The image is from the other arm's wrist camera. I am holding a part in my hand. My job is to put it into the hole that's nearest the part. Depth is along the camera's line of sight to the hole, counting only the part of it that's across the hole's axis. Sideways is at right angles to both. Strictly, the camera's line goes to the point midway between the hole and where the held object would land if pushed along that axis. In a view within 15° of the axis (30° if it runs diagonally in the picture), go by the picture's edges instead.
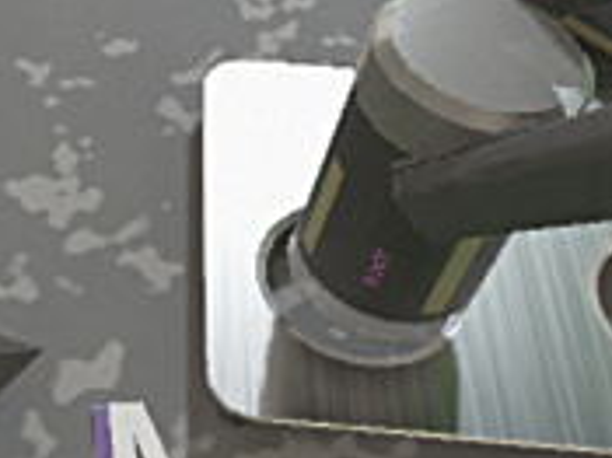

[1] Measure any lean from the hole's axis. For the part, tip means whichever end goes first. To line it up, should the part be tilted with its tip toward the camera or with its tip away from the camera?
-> Tilt it 2° with its tip away from the camera.
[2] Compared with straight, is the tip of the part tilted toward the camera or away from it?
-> The tip is tilted 2° toward the camera.
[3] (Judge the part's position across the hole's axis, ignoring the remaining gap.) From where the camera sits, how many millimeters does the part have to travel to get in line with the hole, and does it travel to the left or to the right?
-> 2.3 mm, to the left
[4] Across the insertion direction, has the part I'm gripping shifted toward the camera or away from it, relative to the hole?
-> It has shifted toward the camera.
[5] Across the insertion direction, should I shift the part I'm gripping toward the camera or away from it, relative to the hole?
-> I should shift it away from the camera.
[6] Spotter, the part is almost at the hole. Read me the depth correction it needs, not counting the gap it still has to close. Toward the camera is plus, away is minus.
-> -3.5 mm
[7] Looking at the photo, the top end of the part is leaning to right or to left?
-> right
